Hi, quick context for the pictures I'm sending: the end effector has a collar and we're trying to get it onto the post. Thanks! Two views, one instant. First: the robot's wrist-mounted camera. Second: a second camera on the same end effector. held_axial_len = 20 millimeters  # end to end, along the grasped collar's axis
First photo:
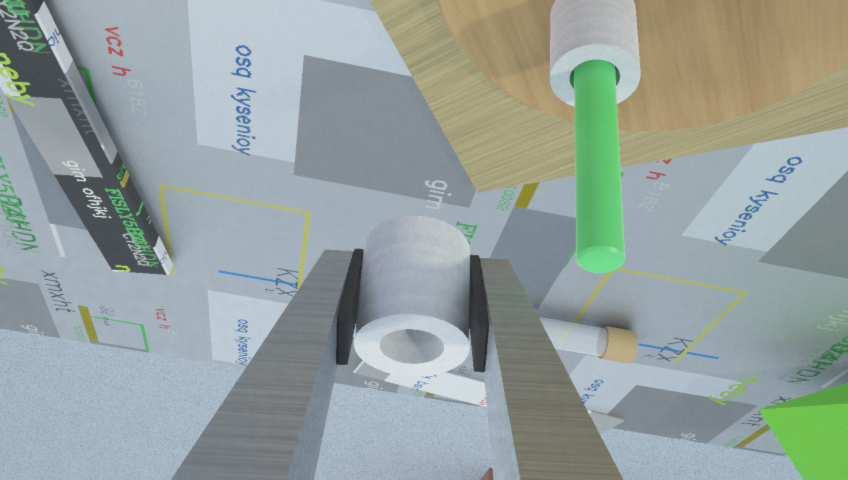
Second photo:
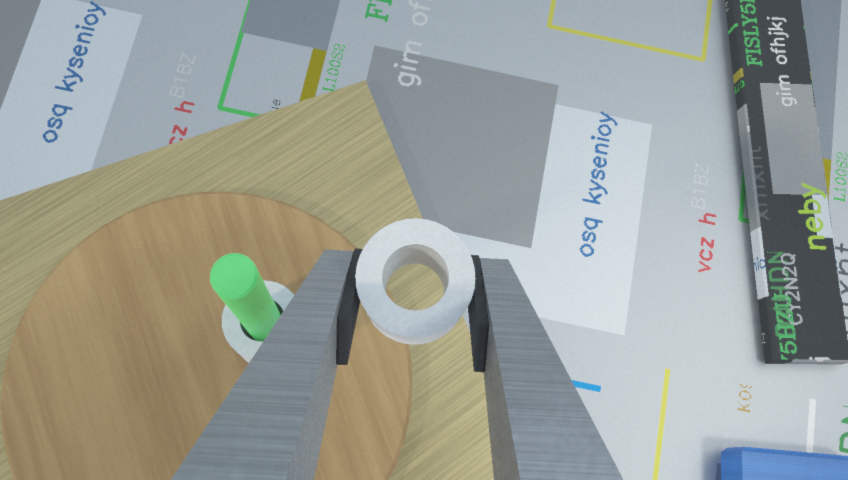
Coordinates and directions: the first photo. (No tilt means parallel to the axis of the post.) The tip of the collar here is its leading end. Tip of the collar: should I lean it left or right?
Right.

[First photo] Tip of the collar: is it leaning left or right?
Left.

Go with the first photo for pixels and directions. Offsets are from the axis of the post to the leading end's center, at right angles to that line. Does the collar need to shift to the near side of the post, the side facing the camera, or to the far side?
far

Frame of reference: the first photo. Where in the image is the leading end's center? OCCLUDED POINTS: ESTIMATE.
[417, 249]

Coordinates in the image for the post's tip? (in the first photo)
[600, 261]

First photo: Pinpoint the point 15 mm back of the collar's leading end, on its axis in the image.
[413, 321]

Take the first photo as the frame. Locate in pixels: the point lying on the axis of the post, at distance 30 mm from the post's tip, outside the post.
[605, 423]

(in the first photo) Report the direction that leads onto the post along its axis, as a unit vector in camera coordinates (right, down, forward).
[0.09, -0.82, 0.56]

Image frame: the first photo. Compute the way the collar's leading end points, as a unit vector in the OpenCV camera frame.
[0.04, -0.77, 0.63]

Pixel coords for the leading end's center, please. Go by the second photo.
[414, 292]

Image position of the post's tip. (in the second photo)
[233, 275]

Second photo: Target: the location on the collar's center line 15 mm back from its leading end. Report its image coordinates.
[415, 281]

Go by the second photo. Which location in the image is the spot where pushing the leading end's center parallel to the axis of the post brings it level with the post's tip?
[413, 294]

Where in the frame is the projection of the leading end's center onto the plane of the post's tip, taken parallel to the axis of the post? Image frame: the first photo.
[418, 239]
